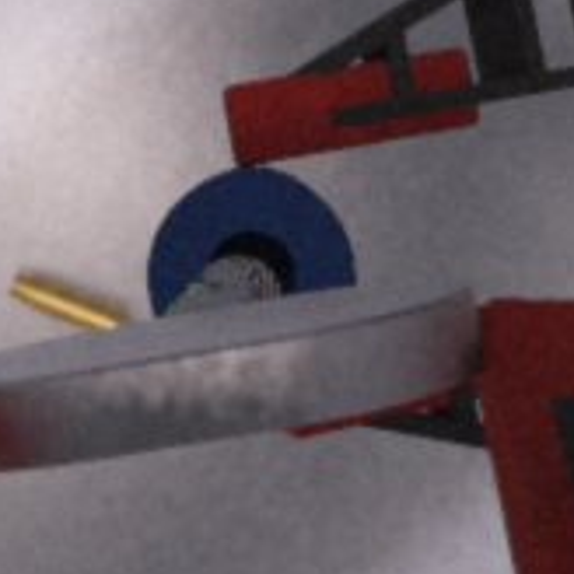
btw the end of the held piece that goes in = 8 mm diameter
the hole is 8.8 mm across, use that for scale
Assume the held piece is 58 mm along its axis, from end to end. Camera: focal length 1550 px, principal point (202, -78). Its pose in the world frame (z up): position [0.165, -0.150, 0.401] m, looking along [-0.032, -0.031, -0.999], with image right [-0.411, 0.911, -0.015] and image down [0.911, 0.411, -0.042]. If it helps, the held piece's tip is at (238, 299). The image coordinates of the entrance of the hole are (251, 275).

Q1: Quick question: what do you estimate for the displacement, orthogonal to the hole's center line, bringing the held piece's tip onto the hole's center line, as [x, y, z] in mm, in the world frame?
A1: [-1.5, 0.5, -0.1]
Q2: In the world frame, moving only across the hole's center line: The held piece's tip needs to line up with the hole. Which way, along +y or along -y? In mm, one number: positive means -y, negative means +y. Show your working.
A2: Move right ≈ 1.1 mm, along [-0.42, 0.91, 0.02]
Move down in the image ≈ -1.1 mm, along [0.91, 0.41, 0.10]
y: 1.1 × 0.91 + -1.1 × 0.41 = 0.6 mm
Answer: -0.6
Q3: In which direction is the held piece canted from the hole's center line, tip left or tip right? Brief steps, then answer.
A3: Tip at (238, 299)
50 mm back along its center line: (193, 379)
If it were straight, that would be at (224, 381)
The difference has a component of 30.3 px left
At about 16.92 px/mm, that's 30.3 / 16.92 = 1.8 mm
Its back end leans asin(1.8 / 50) = 2° that way, so its tip points right
Answer: right
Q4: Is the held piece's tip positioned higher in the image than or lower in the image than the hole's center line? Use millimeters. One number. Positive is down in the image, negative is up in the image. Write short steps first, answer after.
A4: Tip at (238, 299), hole at (251, 275)
Gap along the axis ≈ 12.0 mm
Pushed straight in, it lands at (240, 287)
Its miss has a component of 11.8 px down in the image
Scale that way ≈ 10.38 px/mm
Offset = 11.8 / 10.38 = 1.1 mm
Answer: 1.1
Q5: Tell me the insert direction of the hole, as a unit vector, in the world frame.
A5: [0.08, 0.06, -0.99]
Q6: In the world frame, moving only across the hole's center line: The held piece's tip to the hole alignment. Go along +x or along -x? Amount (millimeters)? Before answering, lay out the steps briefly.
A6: Move right ≈ 1.1 mm, along [-0.42, 0.91, 0.02]
Move down in the image ≈ -1.1 mm, along [0.91, 0.41, 0.10]
x: 1.1 × -0.42 + -1.1 × 0.91 = -1.5 mm
Answer: -x, 1.5 mm
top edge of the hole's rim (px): (251, 230)
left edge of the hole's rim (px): (206, 275)
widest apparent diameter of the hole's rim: 91 px
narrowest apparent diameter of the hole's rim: 89 px
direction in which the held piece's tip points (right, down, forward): [0.08, 0.14, 0.99]
